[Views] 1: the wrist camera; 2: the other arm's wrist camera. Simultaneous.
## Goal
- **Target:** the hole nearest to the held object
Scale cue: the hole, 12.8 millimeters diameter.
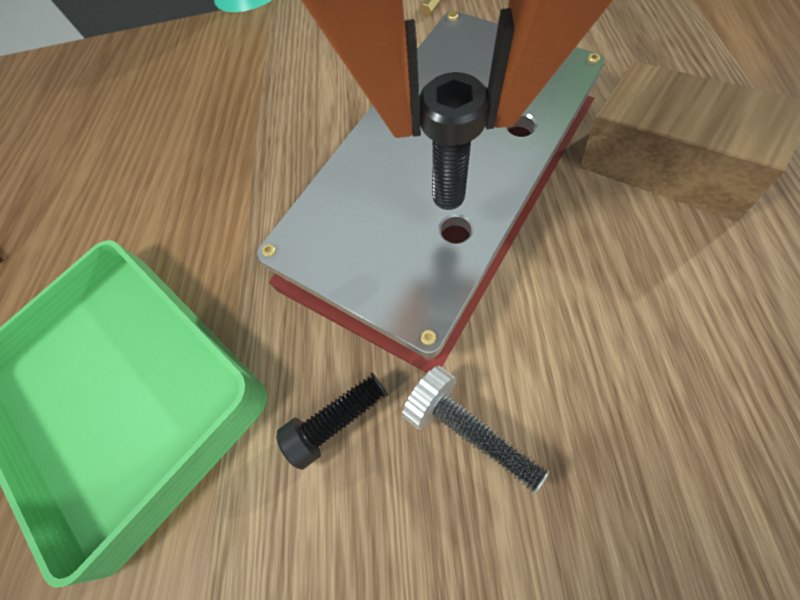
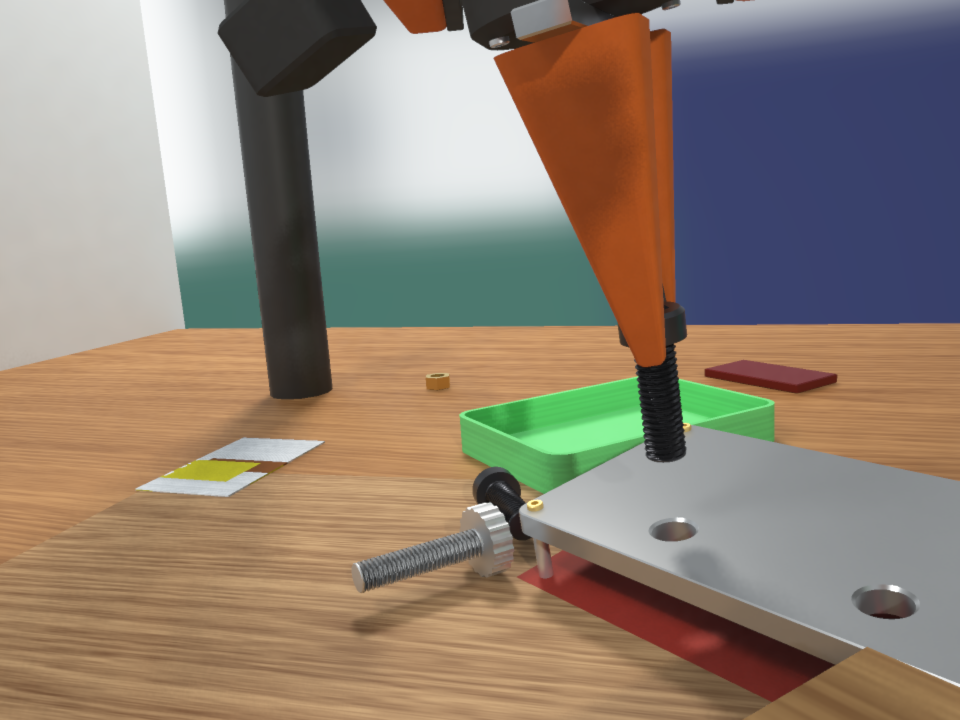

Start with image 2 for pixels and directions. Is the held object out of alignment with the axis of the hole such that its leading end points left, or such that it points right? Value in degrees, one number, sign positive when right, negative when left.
0
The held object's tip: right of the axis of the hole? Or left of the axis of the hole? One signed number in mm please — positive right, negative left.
0.3
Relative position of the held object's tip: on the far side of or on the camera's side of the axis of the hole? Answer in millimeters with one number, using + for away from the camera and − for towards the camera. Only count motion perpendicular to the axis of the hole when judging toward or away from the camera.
3.7
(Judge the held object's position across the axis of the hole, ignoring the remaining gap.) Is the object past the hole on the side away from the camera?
Yes
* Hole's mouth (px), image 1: [455, 228]
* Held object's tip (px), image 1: [448, 197]
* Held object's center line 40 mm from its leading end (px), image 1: [453, 106]
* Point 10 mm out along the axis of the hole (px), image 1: [457, 214]
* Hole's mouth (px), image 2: [673, 529]
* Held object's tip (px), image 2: [666, 454]
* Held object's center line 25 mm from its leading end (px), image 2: [657, 373]
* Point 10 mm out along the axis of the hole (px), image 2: [669, 498]
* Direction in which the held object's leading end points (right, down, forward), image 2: [0.16, 0.95, 0.27]
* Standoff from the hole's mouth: 22.1 mm
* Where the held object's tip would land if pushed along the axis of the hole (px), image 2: [674, 523]
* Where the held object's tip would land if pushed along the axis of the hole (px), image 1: [447, 229]
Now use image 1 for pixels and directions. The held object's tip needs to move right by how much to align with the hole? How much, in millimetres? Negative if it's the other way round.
3.6
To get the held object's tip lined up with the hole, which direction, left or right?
Right
